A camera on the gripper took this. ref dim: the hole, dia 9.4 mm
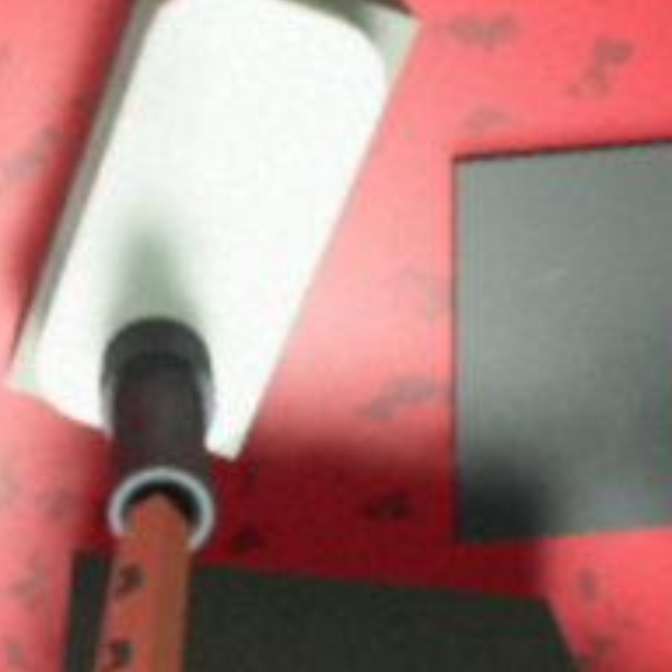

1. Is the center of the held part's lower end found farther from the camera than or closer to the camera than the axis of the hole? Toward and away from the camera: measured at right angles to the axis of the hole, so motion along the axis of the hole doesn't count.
Closer
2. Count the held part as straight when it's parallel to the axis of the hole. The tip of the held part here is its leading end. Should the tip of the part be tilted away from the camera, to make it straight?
No
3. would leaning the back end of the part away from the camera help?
yes
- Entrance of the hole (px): [161, 514]
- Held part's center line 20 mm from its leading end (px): [150, 564]
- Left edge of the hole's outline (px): [126, 515]
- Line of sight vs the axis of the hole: 29°
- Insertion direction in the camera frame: [0.00, -0.45, 0.89]
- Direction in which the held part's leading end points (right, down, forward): [0.07, -0.36, 0.93]
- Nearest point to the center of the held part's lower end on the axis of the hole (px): [162, 547]
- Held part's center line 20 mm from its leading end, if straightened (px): [162, 579]
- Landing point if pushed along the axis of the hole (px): [158, 466]
